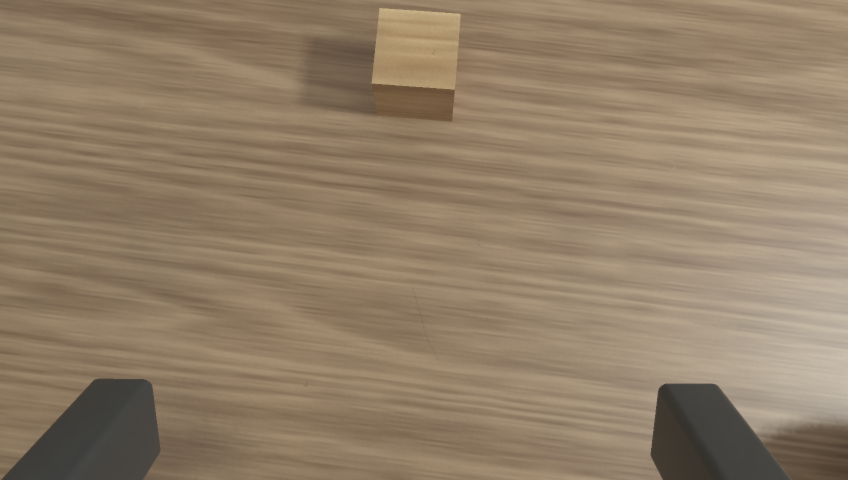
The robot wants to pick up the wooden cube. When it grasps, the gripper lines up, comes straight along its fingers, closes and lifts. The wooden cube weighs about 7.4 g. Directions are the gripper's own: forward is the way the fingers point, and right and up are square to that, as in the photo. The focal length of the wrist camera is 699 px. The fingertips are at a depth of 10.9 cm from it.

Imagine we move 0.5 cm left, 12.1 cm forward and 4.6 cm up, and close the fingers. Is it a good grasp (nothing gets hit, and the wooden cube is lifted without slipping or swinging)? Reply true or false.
true

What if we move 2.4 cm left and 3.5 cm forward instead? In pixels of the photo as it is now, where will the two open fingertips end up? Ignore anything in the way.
(103, 322) and (481, 325)

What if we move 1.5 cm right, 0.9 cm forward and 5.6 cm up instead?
(240, 39) and (781, 42)

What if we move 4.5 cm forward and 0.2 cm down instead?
(235, 313) and (589, 316)

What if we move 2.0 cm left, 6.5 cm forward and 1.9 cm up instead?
(166, 198) and (491, 200)

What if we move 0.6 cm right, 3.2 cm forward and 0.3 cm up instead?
(247, 314) and (636, 317)
